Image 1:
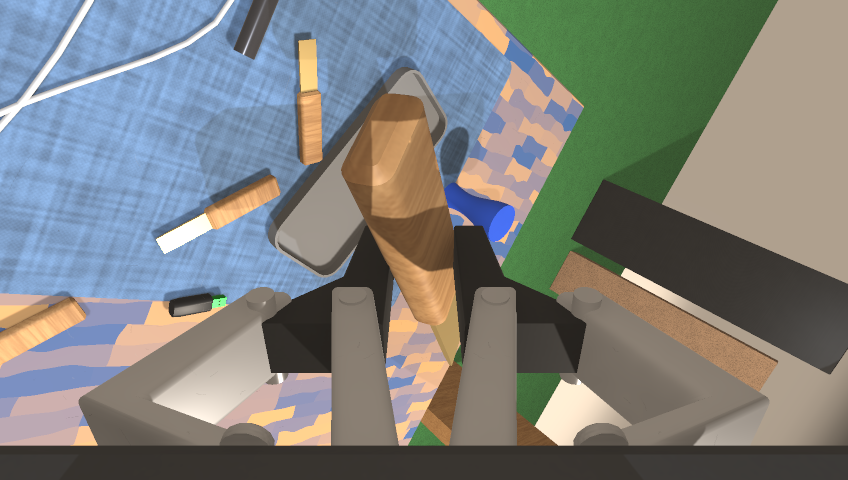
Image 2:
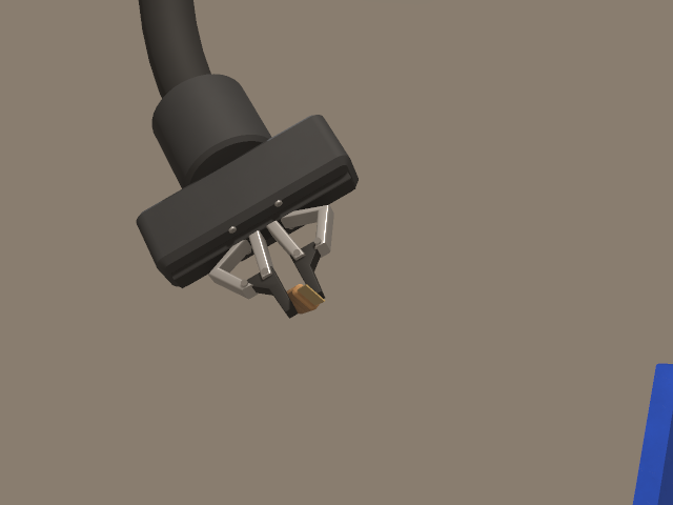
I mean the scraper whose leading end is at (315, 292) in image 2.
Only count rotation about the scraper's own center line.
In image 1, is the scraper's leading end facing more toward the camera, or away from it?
Away
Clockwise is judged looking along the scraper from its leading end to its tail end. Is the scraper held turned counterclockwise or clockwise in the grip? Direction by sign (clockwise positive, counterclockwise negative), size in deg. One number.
-19
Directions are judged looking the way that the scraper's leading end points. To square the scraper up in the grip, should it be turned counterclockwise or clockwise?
Counterclockwise
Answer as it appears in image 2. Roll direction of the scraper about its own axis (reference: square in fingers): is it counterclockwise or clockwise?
Counterclockwise
